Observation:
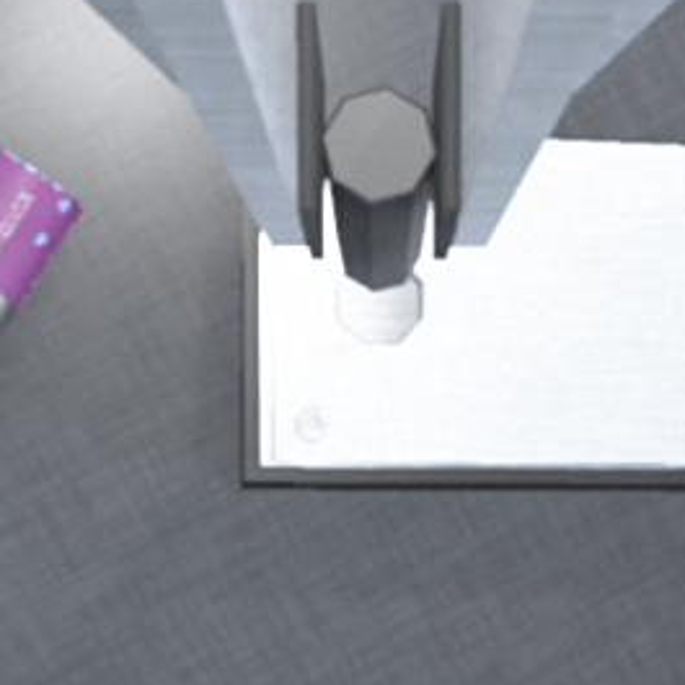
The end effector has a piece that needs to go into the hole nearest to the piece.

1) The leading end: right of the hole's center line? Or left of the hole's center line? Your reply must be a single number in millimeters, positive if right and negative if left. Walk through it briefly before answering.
Leading end at (379, 250), hole at (381, 299)
Gap along the axis ≈ 17.2 mm
Pushed straight in, it lands at (359, 269)
Its miss has a component of 22.3 px left
Scale that way ≈ 6.43 px/mm
Offset = 22.3 / 6.43 = 3.5 mm
Answer: -3.5
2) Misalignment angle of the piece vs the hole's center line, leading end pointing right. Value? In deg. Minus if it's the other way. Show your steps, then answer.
Leading end at (379, 250)
50 mm back along its center line: (379, 176)
If it were straight, that would be at (457, 177)
The difference has a component of 77.2 px left
At about 8.66 px/mm, that's 77.2 / 8.66 = 8.9 mm
Its back end leans asin(8.9 / 50) = 10° that way, so its leading end points right
Answer: 10
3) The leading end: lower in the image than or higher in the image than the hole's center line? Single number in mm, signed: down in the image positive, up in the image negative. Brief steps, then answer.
Leading end at (379, 250), hole at (381, 299)
Gap along the axis ≈ 17.2 mm
Pushed straight in, it lands at (359, 269)
Its miss has a component of 29.4 px up in the image
Scale that way ≈ 6.54 px/mm
Offset = 29.4 / 6.54 = 4.5 mm
Answer: -4.5
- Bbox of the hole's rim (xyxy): [338, 255, 423, 342]
